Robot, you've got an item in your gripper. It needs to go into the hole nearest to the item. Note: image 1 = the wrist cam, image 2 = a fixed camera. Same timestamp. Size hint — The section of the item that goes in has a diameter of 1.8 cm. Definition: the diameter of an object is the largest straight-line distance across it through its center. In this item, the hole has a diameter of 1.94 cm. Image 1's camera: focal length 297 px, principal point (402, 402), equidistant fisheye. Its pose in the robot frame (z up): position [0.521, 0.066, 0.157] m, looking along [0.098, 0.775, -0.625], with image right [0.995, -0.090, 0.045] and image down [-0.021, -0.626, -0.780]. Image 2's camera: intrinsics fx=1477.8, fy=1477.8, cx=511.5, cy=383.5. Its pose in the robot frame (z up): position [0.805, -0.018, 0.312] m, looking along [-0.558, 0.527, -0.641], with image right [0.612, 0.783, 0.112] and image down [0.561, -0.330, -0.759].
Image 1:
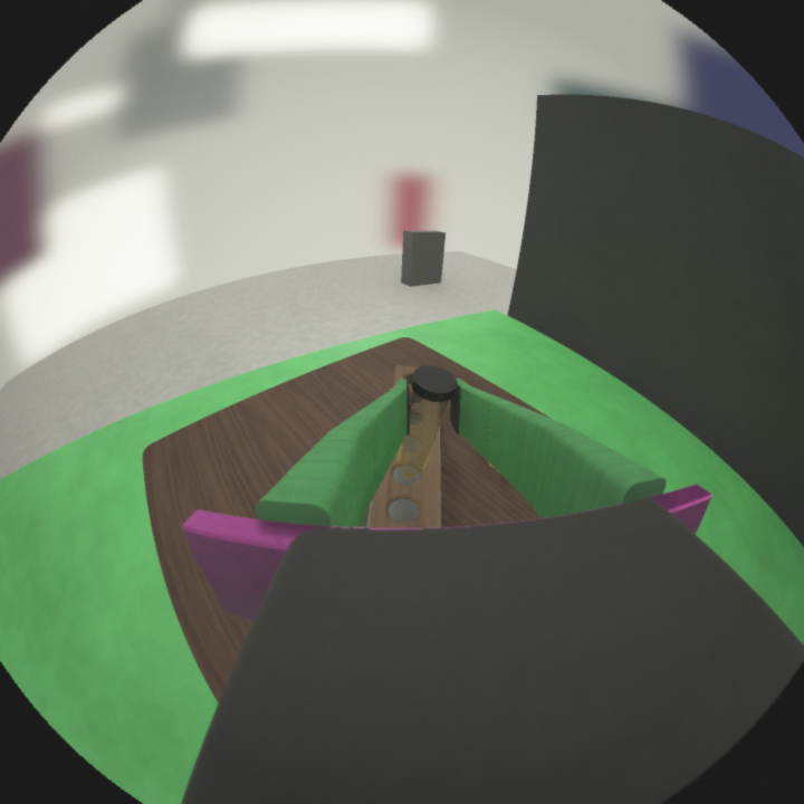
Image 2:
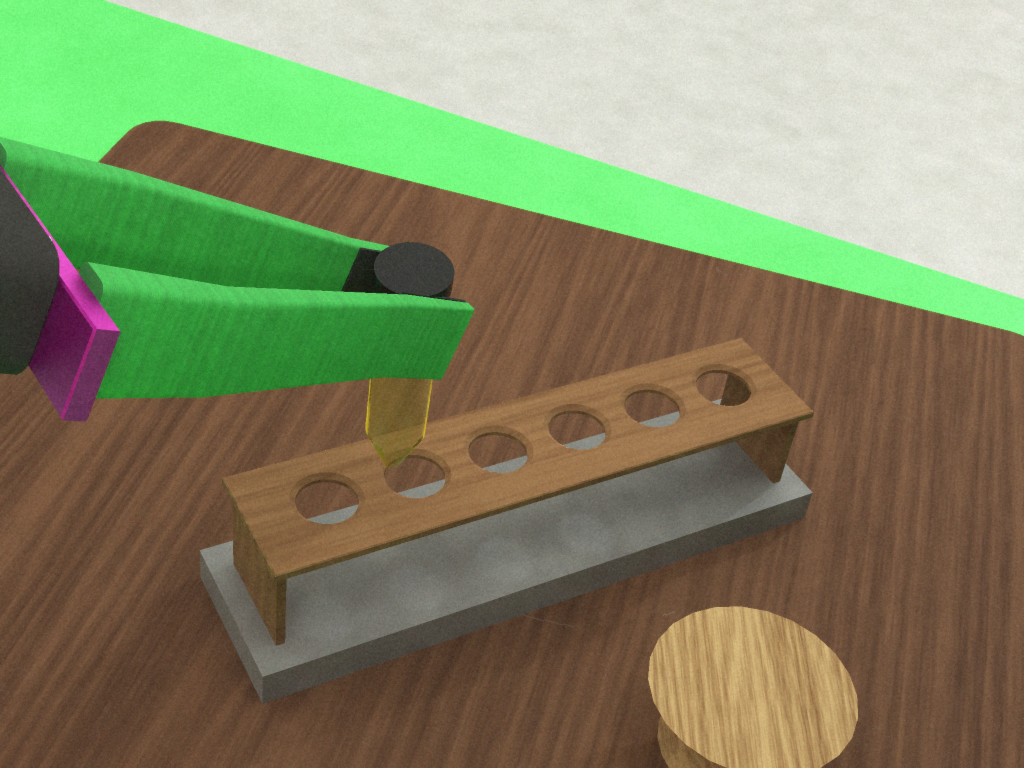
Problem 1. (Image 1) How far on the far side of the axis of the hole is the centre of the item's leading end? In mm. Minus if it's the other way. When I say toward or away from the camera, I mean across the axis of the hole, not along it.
-9.1
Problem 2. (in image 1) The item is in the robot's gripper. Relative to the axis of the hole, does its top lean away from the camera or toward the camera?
Toward
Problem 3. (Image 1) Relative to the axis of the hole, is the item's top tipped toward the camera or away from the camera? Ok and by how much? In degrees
Toward, 2°
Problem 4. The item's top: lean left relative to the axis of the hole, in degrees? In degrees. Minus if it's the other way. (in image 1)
-6
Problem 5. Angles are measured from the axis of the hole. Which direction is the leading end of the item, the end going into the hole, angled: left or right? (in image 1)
left
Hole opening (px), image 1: (406, 472)
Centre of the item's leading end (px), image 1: (407, 476)
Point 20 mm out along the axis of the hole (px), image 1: (408, 454)
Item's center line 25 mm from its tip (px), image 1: (414, 452)
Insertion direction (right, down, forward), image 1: [-0.04, 0.78, 0.62]
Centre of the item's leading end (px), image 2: (391, 462)
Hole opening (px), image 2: (415, 473)
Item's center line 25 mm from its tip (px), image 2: (397, 408)
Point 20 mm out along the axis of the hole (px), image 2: (419, 425)
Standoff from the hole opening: 8.2 mm
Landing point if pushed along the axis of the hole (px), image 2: (389, 482)
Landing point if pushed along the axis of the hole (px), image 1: (406, 483)
